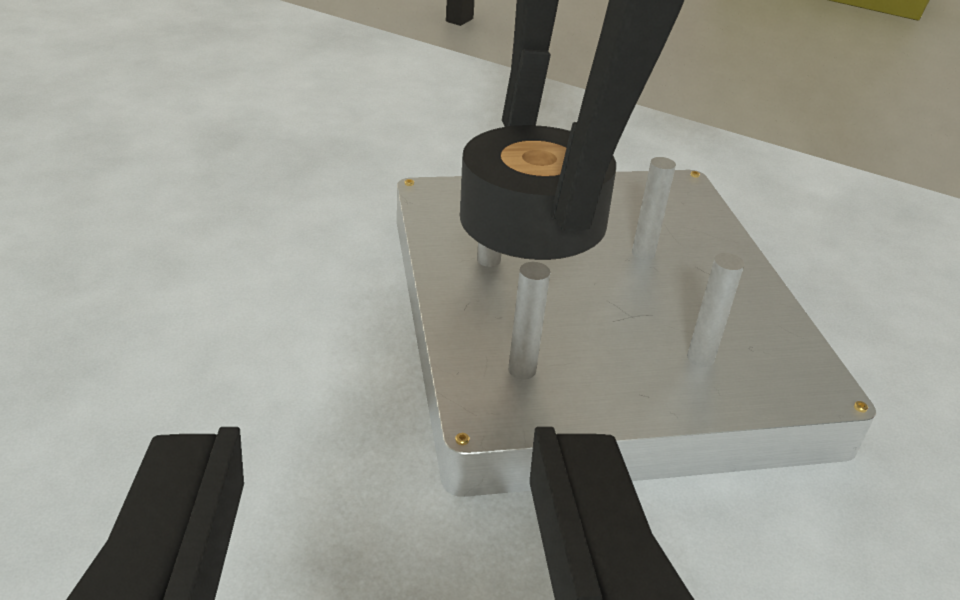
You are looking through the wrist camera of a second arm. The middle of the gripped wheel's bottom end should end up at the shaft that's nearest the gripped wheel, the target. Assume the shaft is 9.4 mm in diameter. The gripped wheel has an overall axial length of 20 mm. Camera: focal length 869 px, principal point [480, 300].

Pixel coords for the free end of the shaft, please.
[535, 270]
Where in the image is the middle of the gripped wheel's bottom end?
[533, 221]
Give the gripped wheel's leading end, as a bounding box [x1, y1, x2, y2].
[459, 186, 606, 261]
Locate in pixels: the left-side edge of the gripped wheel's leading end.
[460, 213]
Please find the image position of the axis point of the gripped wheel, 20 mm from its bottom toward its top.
[539, 158]
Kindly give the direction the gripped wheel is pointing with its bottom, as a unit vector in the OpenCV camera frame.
[-0.05, 0.81, 0.58]
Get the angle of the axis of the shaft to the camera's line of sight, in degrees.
55°
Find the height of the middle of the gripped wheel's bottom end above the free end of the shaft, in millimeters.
18 mm
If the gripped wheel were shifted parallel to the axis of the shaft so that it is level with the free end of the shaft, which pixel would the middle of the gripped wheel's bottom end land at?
[526, 271]
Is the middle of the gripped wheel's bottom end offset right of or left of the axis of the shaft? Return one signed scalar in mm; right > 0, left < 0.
-2
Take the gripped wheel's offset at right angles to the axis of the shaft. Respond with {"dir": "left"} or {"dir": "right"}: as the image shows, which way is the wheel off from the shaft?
{"dir": "left"}
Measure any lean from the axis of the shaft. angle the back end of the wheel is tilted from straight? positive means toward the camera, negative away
-2°
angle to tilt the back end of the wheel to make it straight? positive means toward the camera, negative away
+2°
